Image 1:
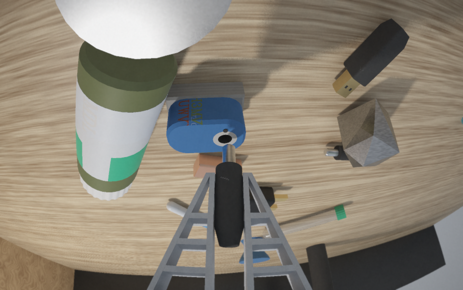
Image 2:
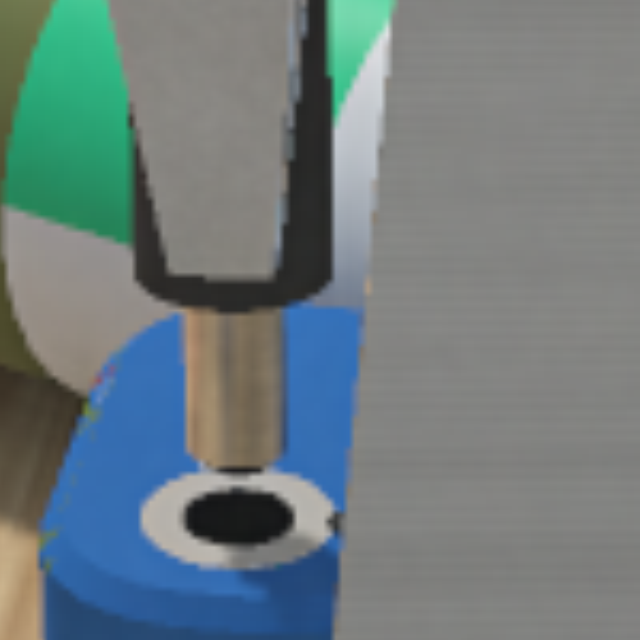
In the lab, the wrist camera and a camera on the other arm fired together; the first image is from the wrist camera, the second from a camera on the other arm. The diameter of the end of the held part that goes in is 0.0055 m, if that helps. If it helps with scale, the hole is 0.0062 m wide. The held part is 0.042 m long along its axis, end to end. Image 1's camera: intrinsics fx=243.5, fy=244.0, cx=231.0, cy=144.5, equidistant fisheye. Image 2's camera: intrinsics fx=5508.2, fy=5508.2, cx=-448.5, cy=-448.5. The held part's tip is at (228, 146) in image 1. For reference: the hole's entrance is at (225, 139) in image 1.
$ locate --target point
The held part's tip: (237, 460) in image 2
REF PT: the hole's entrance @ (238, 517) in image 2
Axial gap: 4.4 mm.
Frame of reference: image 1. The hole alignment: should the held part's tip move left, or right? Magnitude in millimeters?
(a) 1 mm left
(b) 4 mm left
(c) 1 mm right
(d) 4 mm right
a

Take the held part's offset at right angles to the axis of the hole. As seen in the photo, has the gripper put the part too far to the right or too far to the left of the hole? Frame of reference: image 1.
It has put it too far to the right.
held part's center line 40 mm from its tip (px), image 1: (229, 239)
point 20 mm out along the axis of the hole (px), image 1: (229, 179)
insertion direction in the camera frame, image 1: [-0.09, -0.80, 0.59]
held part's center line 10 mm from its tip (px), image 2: (233, 289)
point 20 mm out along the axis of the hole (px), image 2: (228, 190)
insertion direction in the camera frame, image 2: [0.07, 0.93, 0.35]
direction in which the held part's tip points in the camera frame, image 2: [0.05, 0.96, 0.27]
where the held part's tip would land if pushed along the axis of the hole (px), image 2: (239, 530)
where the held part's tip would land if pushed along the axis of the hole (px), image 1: (227, 138)

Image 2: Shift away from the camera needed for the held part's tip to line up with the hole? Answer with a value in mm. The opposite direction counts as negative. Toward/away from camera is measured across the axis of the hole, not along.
+1

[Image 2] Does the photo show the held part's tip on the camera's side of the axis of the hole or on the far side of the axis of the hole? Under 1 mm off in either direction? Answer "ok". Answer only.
camera's side
